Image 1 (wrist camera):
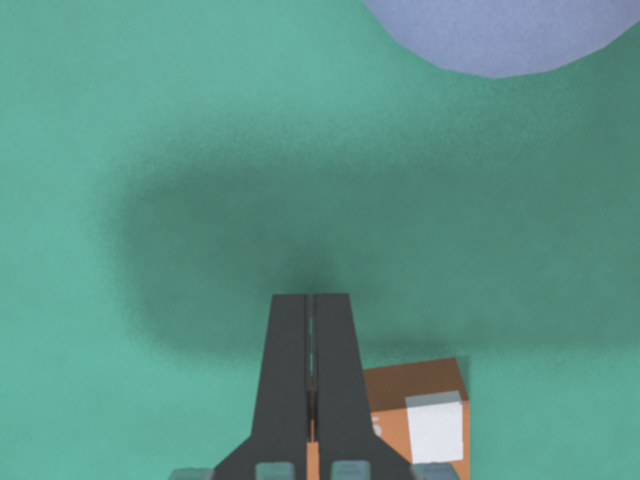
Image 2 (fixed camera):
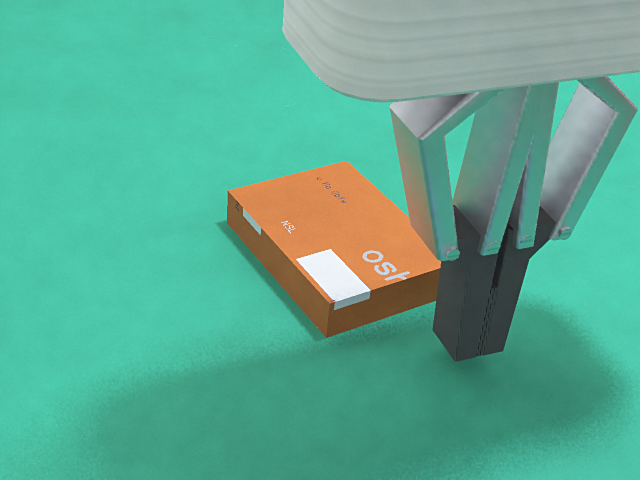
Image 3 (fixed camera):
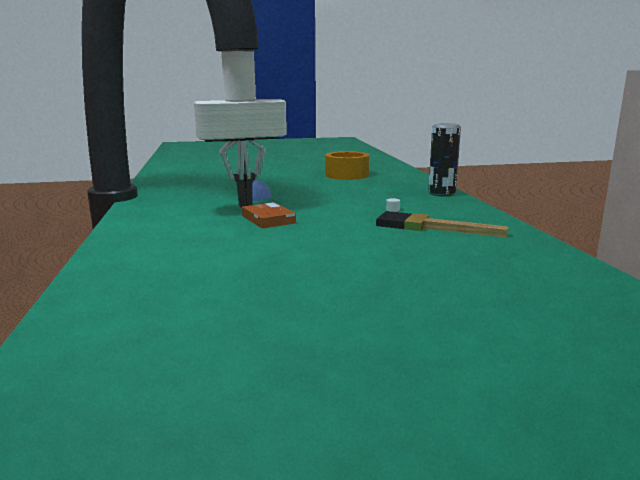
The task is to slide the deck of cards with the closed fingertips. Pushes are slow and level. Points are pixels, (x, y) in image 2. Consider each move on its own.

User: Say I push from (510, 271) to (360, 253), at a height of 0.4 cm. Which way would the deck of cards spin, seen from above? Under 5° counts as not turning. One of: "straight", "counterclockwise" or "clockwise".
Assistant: clockwise

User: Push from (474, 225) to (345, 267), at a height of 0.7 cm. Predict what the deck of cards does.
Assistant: It slides, and turns clockwise by about 30° (seen from above).

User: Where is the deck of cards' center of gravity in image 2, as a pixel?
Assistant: (337, 241)

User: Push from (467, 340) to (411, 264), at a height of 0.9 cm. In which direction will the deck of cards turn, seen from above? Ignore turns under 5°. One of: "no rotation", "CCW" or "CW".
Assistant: CCW

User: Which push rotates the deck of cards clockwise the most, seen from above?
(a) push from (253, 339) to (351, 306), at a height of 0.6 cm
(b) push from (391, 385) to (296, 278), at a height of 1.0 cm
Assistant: (b)

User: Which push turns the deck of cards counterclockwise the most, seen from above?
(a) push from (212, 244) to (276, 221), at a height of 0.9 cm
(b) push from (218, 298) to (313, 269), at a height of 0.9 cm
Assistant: (b)
